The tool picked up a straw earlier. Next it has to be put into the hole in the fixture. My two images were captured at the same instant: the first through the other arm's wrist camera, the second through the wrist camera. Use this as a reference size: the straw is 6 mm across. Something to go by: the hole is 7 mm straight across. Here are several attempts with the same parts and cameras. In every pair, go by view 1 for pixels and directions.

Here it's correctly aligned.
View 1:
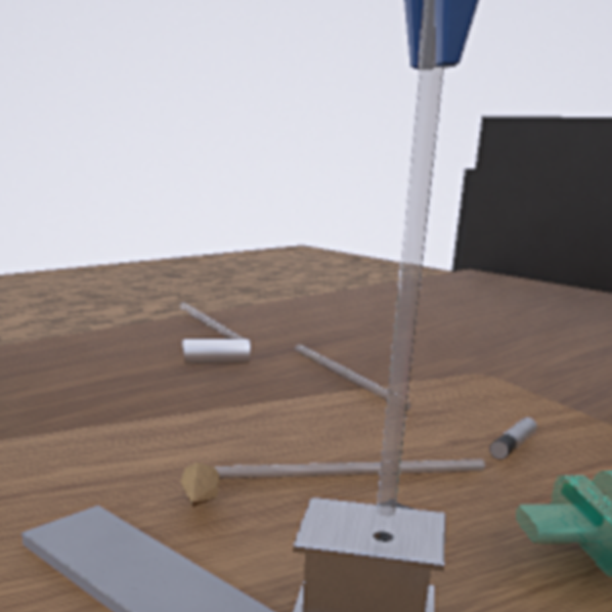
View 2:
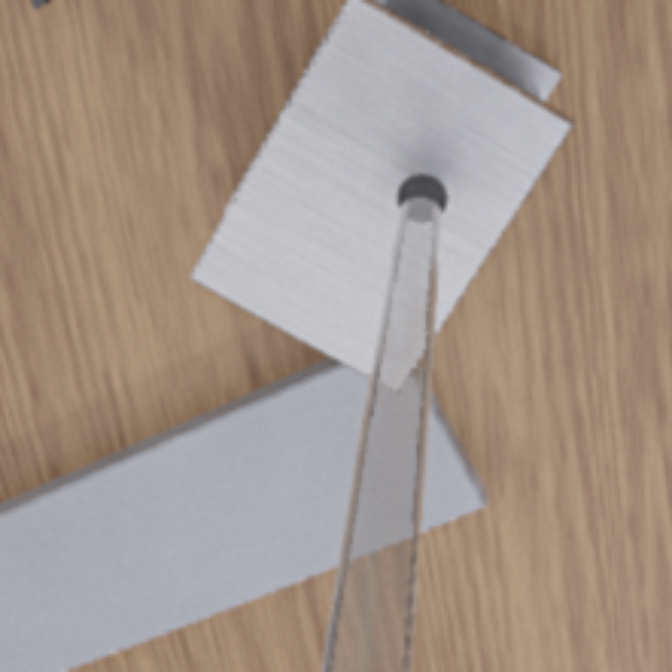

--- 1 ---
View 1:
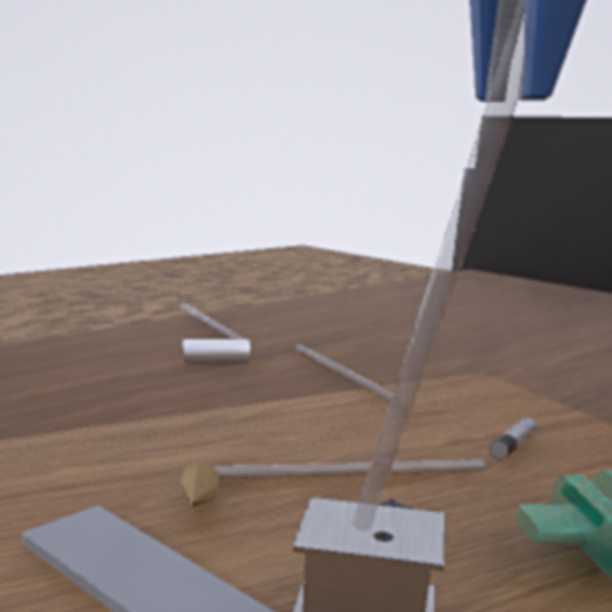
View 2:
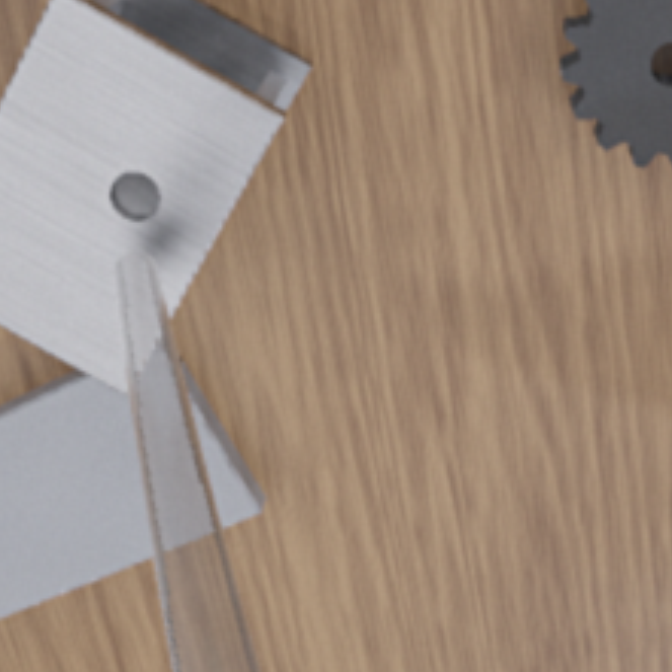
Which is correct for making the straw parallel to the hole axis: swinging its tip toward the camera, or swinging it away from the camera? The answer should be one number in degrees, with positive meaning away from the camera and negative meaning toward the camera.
-13
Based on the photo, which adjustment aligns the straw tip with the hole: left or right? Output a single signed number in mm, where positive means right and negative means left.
+7
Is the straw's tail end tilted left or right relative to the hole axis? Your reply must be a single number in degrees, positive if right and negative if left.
+10
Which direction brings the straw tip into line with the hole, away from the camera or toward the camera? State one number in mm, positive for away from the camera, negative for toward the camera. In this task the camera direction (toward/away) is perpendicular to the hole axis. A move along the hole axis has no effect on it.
+5
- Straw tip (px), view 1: (361, 524)
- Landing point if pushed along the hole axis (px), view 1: (360, 541)
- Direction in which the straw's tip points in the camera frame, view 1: [-0.17, 0.74, 0.65]

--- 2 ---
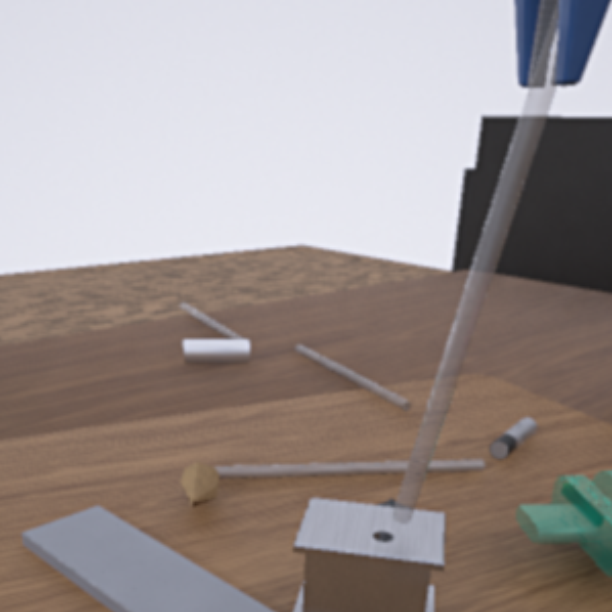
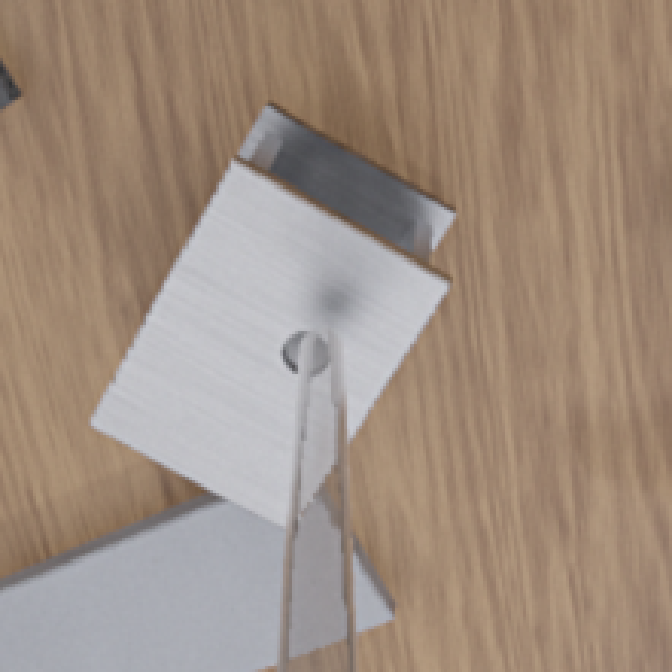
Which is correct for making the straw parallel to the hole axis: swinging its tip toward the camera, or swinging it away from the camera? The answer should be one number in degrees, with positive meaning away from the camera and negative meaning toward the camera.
-1
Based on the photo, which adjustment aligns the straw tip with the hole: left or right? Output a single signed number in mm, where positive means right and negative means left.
-5
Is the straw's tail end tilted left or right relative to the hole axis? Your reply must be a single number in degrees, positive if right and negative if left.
+10
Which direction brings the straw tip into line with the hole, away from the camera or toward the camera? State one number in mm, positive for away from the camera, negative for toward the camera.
+1
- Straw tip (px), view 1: (401, 518)
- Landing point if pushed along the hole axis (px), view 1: (398, 539)
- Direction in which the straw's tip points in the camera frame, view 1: [-0.21, 0.86, 0.47]
